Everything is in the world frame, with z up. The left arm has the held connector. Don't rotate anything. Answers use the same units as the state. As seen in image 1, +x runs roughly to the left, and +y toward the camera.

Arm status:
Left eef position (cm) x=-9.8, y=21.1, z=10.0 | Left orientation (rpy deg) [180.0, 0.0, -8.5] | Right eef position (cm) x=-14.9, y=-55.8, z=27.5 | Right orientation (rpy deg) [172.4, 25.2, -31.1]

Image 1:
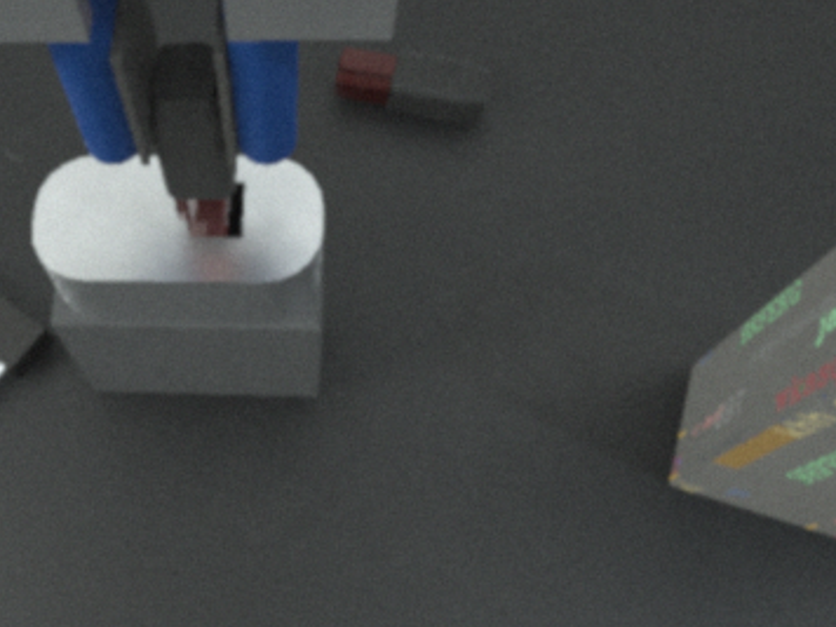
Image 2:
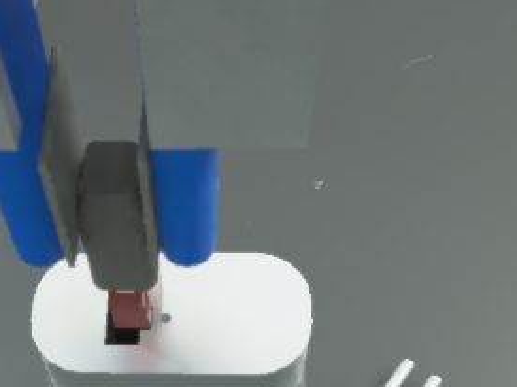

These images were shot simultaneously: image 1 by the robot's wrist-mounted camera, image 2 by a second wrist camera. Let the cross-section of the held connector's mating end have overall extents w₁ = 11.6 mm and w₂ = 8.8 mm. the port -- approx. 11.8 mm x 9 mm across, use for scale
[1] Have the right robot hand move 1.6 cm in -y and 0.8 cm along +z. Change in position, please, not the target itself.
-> x=0.0, y=-1.6, z=0.8
